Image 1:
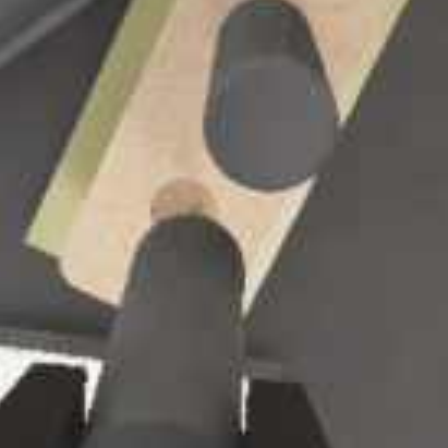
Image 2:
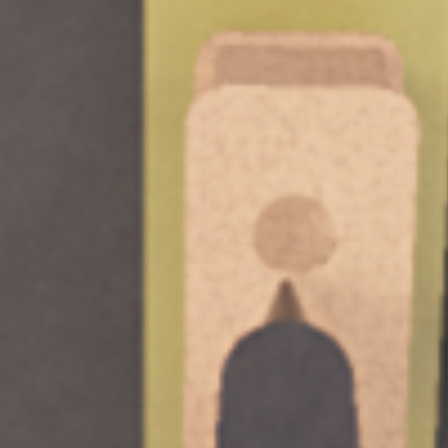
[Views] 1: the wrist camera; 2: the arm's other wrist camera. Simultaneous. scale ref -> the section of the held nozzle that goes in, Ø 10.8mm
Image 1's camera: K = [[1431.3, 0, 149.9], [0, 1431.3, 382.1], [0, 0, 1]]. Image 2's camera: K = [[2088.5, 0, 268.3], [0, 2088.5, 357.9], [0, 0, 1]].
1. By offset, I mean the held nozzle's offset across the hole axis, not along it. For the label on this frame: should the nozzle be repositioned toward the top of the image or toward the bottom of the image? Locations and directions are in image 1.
Bottom
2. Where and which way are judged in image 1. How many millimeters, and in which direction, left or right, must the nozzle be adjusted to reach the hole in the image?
3 mm, left
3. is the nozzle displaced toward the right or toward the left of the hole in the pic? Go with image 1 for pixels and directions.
toward the right
